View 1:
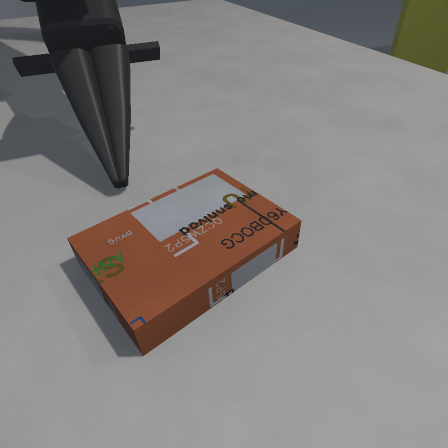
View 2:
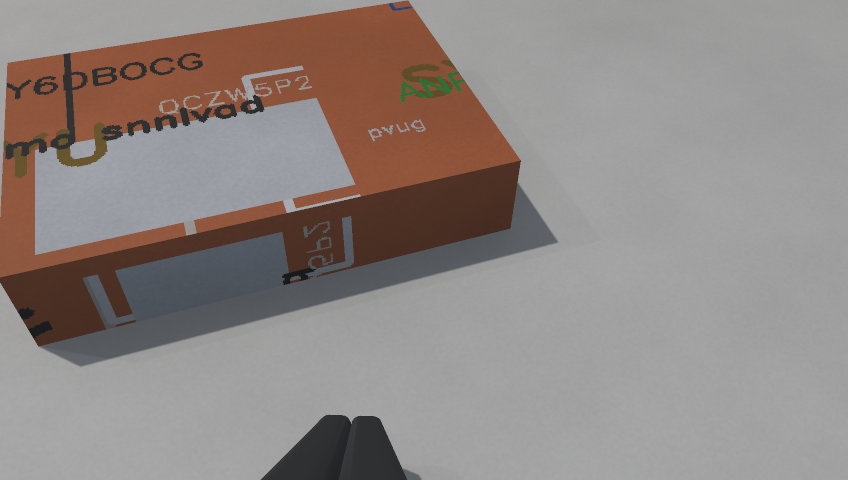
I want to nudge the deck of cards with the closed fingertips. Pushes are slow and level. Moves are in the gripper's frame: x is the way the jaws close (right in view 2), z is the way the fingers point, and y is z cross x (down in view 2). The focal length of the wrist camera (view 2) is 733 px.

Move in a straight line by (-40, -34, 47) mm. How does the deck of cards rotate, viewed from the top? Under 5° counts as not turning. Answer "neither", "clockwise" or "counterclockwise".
clockwise
